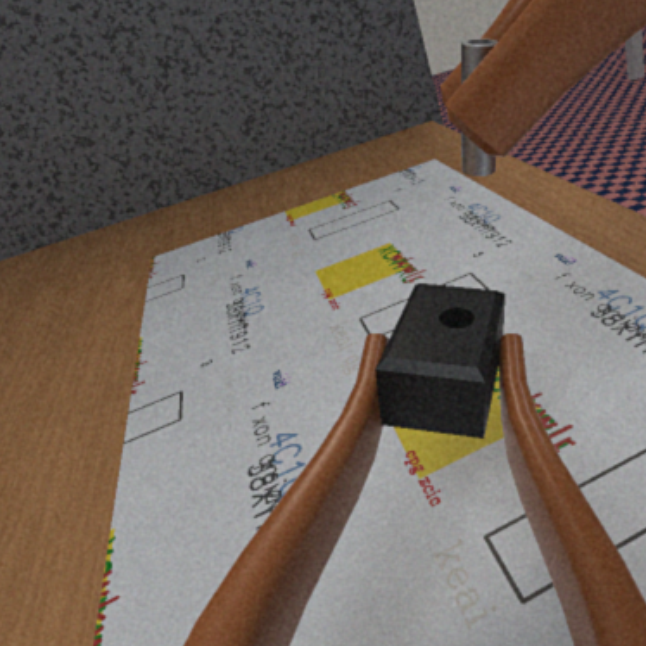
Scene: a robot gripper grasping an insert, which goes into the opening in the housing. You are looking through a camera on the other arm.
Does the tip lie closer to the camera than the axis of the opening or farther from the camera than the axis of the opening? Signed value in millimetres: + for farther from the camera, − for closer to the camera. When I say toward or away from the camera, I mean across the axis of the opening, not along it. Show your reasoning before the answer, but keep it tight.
Tip at (478, 169), opening at (456, 317)
Gap along the axis ≈ 33.0 mm
Pushed straight in, it lands at (476, 293)
Its miss has a component of 24.1 px farther from the camera
Scale that way ≈ 2.28 px/mm
Offset = 24.1 / 2.28 = 10.6 mm
=> 10.6

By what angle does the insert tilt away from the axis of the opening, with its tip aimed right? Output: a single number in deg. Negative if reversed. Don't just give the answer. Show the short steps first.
Tip at (478, 169)
20 mm back along its center line: (479, 76)
If it were straight, that would be at (479, 76)
The difference has a component of 0.0 px left
At about 4.89 px/mm, that's 0.0 / 4.89 = 0.0 mm
Its tail end leans asin(0.0 / 20) = 0° that way
=> 0
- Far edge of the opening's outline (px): (457, 307)
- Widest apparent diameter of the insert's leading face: 34 px
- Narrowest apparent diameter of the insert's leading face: 12 px
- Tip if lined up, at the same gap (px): (455, 188)
